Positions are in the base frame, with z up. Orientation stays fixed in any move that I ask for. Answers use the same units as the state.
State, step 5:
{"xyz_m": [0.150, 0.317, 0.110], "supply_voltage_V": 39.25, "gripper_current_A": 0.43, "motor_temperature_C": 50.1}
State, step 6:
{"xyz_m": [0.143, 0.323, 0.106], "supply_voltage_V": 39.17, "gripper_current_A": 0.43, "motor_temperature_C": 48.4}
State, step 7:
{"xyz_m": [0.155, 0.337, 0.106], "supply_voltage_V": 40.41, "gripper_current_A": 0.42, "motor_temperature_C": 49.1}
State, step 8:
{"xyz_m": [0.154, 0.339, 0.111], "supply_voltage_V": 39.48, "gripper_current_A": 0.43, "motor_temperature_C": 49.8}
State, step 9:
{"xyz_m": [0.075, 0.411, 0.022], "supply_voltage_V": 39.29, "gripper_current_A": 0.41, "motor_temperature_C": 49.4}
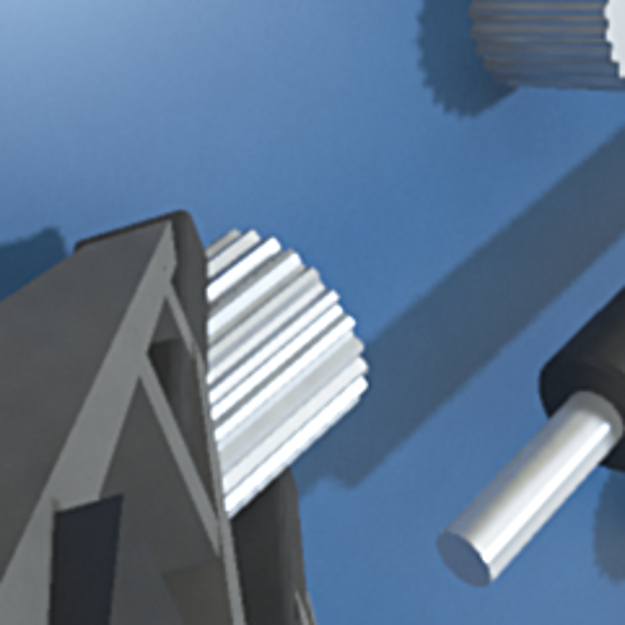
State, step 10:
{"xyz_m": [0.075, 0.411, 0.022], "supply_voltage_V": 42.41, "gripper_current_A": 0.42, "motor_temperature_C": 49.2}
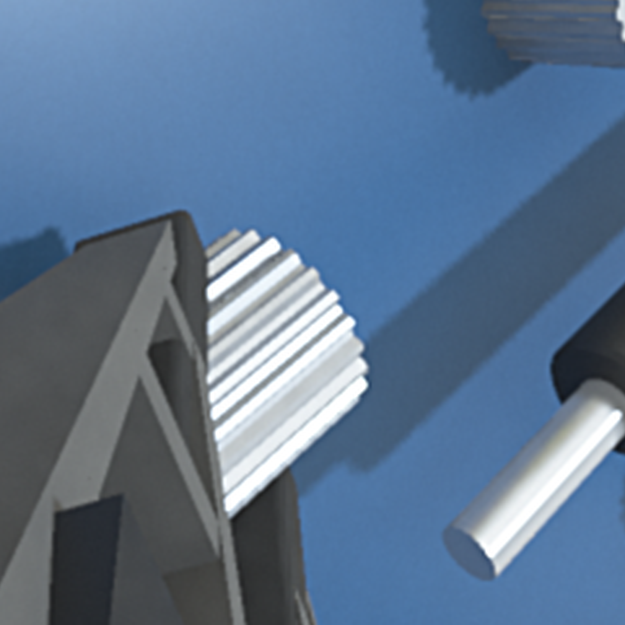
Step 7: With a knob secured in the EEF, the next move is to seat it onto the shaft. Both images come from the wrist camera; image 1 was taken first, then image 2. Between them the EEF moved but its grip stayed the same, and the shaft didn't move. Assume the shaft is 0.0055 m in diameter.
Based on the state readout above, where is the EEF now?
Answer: [0.075, 0.411, 0.022]

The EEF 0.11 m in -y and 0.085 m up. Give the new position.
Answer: [0.075, 0.301, 0.107]

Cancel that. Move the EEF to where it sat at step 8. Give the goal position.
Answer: [0.154, 0.339, 0.111]
